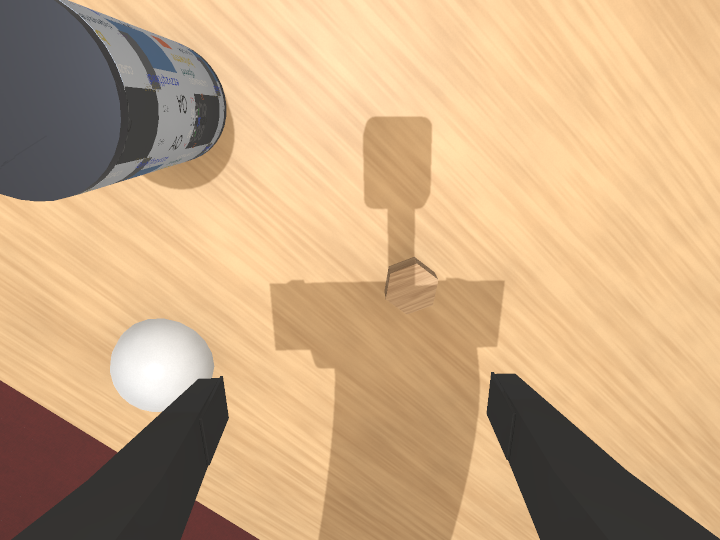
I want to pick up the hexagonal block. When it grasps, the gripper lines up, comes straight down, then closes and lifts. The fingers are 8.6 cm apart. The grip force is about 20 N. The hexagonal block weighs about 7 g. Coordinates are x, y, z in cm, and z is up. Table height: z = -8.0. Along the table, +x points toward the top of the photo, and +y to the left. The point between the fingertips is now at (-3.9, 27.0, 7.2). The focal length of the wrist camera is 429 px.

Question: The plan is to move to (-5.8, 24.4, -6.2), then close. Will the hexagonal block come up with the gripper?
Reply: No

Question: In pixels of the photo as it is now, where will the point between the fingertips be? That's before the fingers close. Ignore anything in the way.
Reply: (398, 287)

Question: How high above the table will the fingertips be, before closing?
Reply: 1.8 cm
